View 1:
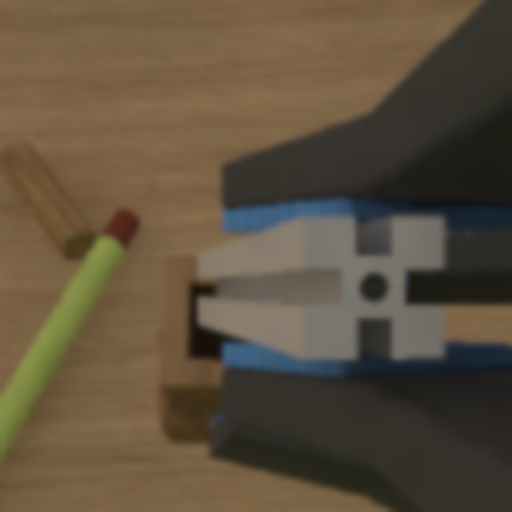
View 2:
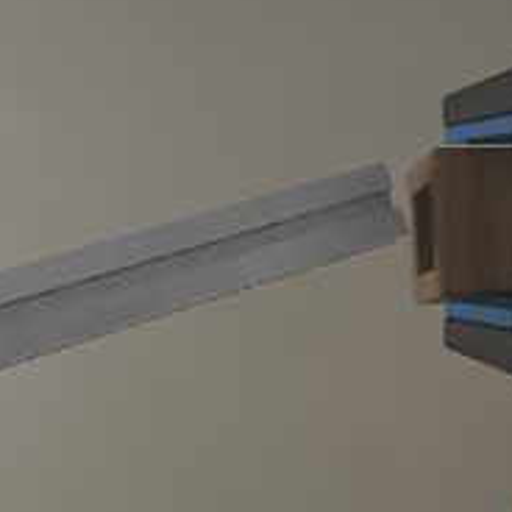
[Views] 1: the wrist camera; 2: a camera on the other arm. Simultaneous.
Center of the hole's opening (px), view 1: (228, 321)
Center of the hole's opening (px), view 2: (422, 230)
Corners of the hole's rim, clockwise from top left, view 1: (190, 282), (268, 284), (267, 360), (188, 359)
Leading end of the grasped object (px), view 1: (233, 288)
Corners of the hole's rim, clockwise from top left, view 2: (412, 195), (429, 182), (434, 268), (416, 275)
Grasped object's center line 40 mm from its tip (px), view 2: (80, 297)

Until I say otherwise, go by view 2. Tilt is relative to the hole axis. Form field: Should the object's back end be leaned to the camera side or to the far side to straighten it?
The back end should be leaned 8° to the far side.

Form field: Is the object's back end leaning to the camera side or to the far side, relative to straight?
The back end leans 8° to the camera side.
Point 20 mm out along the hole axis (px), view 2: (273, 235)

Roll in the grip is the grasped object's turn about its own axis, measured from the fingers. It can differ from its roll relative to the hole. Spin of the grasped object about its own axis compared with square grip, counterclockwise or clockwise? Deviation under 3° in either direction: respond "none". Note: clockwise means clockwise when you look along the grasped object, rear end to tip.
none

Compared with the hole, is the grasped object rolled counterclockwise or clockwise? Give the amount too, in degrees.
Counterclockwise, 2°

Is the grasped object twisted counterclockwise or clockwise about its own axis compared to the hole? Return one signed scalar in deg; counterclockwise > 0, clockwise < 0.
2

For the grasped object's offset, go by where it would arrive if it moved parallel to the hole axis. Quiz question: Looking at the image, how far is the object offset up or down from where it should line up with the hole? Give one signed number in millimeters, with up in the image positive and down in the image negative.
+3.7 mm
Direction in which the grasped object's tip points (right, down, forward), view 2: [0.86, -0.27, 0.43]
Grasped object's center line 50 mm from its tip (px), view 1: (270, 288)
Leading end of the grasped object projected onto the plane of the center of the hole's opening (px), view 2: (422, 203)
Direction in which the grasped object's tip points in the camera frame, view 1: [-0.17, 0.01, 0.99]
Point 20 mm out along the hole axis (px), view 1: (226, 283)
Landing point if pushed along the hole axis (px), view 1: (233, 297)
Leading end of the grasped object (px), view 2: (387, 204)

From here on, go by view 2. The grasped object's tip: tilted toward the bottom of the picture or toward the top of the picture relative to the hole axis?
Up

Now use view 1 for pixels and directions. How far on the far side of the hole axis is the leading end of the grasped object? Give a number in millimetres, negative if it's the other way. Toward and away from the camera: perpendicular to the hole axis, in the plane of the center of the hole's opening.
3.6

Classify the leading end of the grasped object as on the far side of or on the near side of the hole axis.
Far side

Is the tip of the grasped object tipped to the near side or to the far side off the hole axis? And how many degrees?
Far side, 16°
